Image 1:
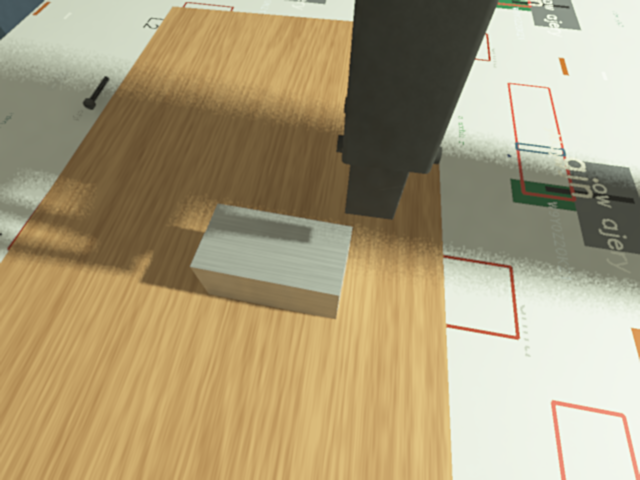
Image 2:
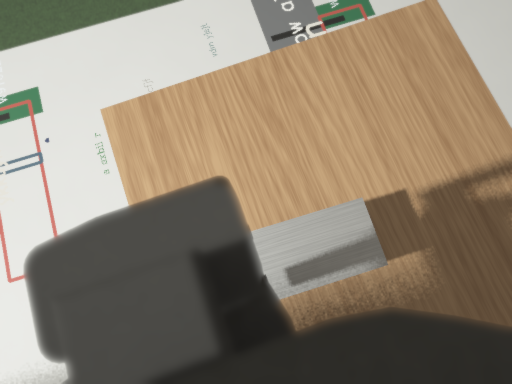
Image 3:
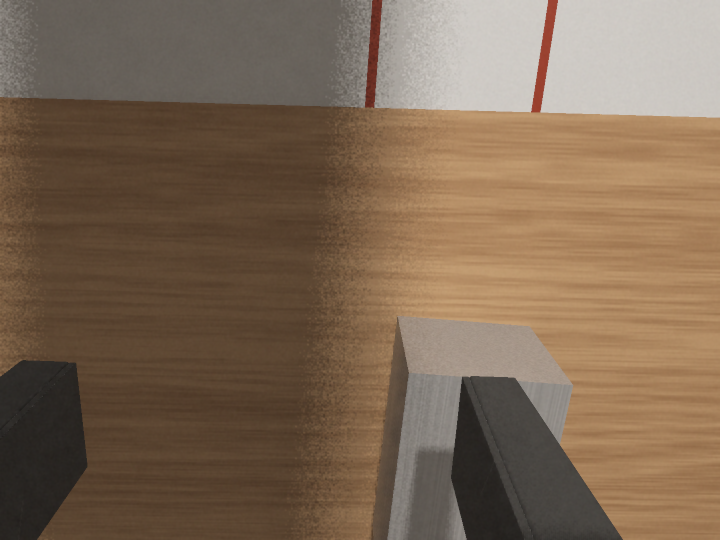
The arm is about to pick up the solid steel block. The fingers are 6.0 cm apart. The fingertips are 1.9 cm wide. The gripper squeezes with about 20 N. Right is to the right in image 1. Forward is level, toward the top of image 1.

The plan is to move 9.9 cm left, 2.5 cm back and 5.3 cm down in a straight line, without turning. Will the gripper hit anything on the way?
Yes
